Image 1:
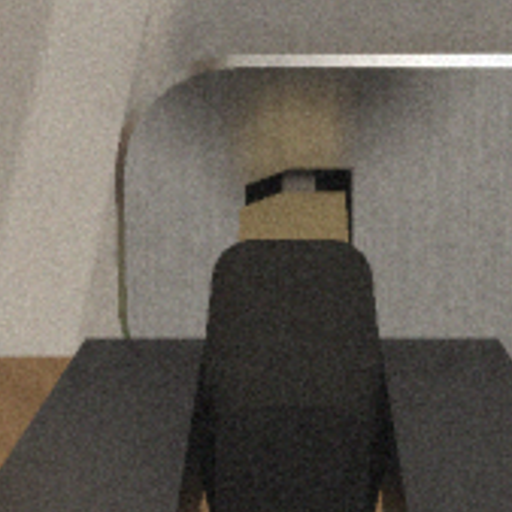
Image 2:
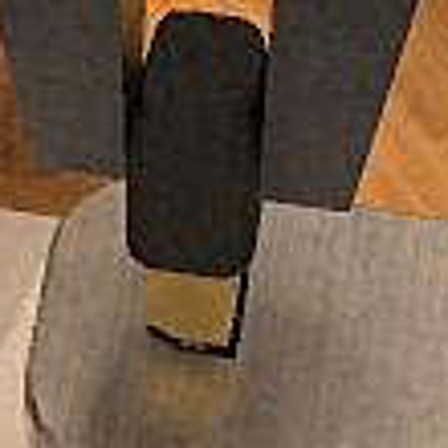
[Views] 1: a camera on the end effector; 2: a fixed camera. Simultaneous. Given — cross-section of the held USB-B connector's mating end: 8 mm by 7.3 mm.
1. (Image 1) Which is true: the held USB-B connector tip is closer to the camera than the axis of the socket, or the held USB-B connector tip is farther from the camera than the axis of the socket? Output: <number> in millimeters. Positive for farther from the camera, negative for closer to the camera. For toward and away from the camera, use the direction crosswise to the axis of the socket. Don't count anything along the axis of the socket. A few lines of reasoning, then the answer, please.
Image 1: tip at [292, 244], socket at [299, 223]
Image 2: tip at [191, 299], socket at [197, 308]
Let g be the gap along the axis, d the offset away from image 1's camera, and s the offset to the right in image 1
s ≈ -0.5 mm
In image 1 it looks 1.4 mm out along the axis: 0.45 g + 0.89 d = 1.4
In image 2 it looks 0.6 mm out along the axis: 0.5 g - 0.87 d - 0.06 s = 0.6
Solving: g = 2.1 mm, d = 0.5 mm
Answer: 0.5
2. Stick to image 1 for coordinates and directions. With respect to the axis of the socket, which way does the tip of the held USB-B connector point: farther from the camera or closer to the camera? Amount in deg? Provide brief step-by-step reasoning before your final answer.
If it were straight, the held USB-B connector would be seen about 27° from end-on
It's seen about 24° from end-on
Its back end leans 27 - 24 = 3° closer to the camera, so its tip points farther from the camera
Answer: Farther, 3 degrees
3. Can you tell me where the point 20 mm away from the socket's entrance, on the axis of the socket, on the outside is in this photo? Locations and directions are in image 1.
[303, 375]
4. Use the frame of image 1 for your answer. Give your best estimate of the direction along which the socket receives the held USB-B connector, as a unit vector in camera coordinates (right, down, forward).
[-0.01, -0.24, 0.97]
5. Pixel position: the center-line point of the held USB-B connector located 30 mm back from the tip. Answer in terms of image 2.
[204, 72]
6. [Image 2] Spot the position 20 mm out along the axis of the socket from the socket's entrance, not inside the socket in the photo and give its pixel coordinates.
[206, 177]
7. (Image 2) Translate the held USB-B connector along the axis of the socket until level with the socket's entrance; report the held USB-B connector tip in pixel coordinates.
[190, 313]
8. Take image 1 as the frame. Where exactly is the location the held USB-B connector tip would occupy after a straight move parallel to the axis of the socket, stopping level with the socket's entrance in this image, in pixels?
[292, 230]
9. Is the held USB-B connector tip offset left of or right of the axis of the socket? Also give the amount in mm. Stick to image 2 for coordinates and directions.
Left, 0.5 mm
